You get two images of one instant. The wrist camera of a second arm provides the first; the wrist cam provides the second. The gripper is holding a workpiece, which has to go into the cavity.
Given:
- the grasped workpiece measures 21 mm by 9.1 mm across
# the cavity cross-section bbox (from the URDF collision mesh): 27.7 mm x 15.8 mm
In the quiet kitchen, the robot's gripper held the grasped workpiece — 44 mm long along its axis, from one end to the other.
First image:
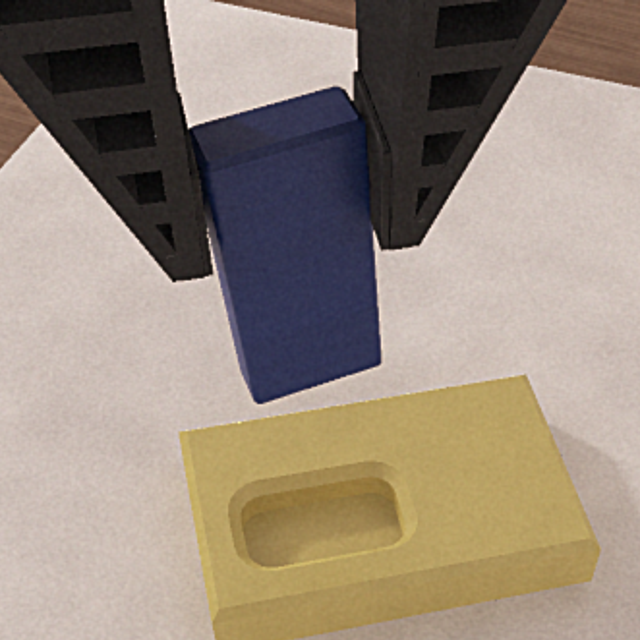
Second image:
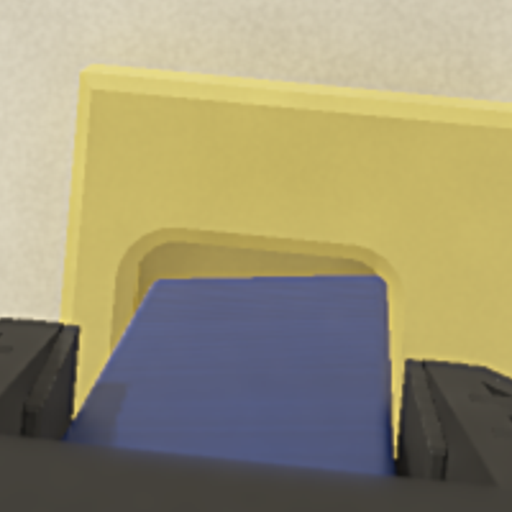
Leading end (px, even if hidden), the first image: (311, 368)
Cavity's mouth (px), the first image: (322, 513)
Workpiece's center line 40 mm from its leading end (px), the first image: (278, 147)
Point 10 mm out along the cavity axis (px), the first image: (320, 476)
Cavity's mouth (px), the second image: (257, 325)
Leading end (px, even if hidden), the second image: (270, 324)
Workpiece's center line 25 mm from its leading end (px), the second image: (243, 432)
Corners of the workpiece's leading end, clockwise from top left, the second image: (161, 286), (377, 281), (380, 363), (165, 365)
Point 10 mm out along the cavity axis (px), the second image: (255, 353)
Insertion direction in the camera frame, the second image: [0.05, -0.06, 1.00]
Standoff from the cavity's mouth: 26.8 mm
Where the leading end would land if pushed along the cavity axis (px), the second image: (271, 254)
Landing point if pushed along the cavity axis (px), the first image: (318, 478)
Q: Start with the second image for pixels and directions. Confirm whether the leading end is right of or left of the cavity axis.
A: Right
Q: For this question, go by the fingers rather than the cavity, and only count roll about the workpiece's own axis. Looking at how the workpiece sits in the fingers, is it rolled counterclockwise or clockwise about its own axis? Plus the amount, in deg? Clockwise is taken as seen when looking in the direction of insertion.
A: Counterclockwise, 8°
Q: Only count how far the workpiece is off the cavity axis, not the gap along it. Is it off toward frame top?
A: Yes
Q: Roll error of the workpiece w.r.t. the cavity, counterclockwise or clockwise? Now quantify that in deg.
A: Counterclockwise, 8°
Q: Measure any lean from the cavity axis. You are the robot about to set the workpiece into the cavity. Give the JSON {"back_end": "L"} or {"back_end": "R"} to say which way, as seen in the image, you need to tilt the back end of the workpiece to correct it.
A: {"back_end": "R"}
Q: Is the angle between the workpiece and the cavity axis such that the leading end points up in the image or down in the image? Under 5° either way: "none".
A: none
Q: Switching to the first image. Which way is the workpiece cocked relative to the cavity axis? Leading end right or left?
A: Right
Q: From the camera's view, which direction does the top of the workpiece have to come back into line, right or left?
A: Right
